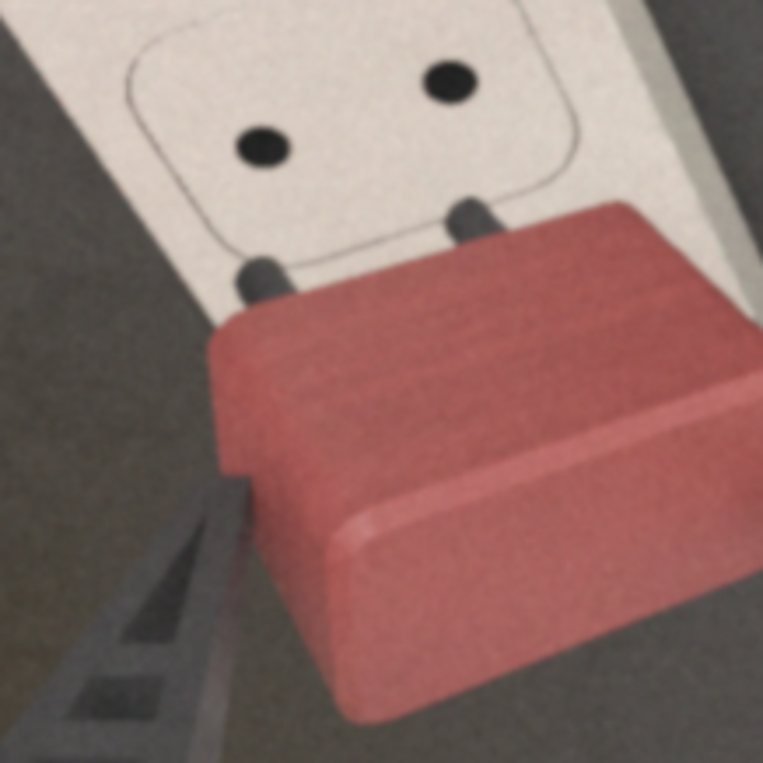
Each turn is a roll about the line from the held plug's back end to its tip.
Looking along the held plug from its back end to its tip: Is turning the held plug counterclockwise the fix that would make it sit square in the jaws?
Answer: No
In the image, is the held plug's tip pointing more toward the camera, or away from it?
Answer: Away
